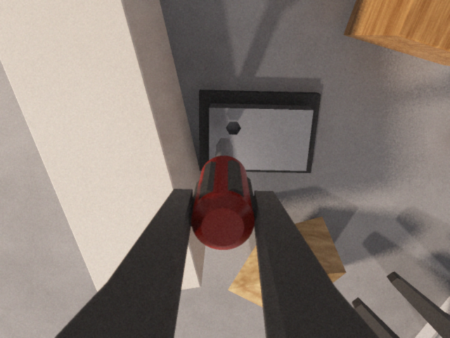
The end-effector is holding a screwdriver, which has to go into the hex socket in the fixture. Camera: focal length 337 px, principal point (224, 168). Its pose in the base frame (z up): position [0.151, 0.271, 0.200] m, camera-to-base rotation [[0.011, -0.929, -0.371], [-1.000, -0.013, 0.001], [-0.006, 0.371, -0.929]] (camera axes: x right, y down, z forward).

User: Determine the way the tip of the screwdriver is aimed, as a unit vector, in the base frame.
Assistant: [-0.06, 0.00, -1.00]
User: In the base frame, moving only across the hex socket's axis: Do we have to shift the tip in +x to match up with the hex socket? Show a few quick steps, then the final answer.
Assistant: Move right ≈ 4.9 mm, along [0.03, -1.00, 0.00]
Move away from the camera ≈ -4.3 mm, along [-1.00, -0.03, 0.00]
x: 4.9 × 0.03 + -4.3 × -1.0 = 4.4 mm
=> yes
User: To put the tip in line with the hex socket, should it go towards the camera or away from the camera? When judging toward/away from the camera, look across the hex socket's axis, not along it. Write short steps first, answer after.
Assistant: Tip at (224, 144), hex socket at (233, 128)
Gap along the axis ≈ 15.9 mm
Pushed straight in, it lands at (224, 135)
Its miss has a component of 7.6 px away from the camera
Scale that way ≈ 1.75 px/mm
Offset = 7.6 / 1.75 = 4.3 mm
=> towards
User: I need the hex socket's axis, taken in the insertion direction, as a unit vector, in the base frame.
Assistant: [0.00, 0.00, -1.00]
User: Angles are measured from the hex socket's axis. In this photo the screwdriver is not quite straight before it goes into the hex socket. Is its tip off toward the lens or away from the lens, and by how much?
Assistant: Away from the lens, 4°
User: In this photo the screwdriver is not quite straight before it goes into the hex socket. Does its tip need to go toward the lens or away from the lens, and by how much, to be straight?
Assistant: Toward the lens, 4°
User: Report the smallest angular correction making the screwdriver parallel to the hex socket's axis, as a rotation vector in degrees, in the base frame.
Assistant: [0, -4, 0]
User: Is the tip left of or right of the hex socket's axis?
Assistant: left
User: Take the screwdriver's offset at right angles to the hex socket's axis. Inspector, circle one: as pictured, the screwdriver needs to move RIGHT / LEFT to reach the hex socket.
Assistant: Right
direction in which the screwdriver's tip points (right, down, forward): [0.00, -0.31, 0.95]
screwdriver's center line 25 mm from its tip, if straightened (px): (224, 161)
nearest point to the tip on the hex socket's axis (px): (234, 136)
